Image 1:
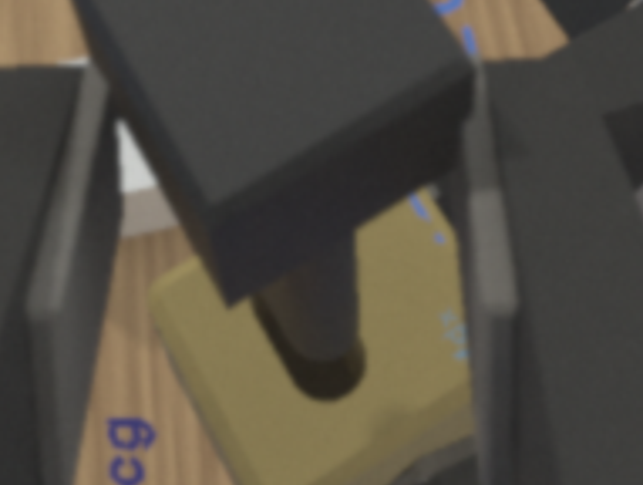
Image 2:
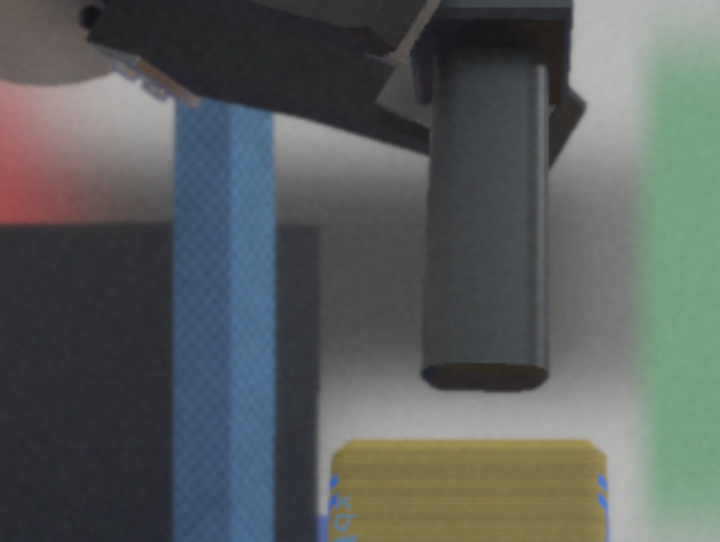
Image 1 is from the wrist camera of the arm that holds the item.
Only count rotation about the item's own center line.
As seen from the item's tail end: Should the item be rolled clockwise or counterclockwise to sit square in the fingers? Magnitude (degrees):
31 deg clockwise
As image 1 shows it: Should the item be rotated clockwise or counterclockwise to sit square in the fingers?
clockwise
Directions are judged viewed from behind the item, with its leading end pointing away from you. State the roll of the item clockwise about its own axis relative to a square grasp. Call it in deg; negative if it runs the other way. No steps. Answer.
-31
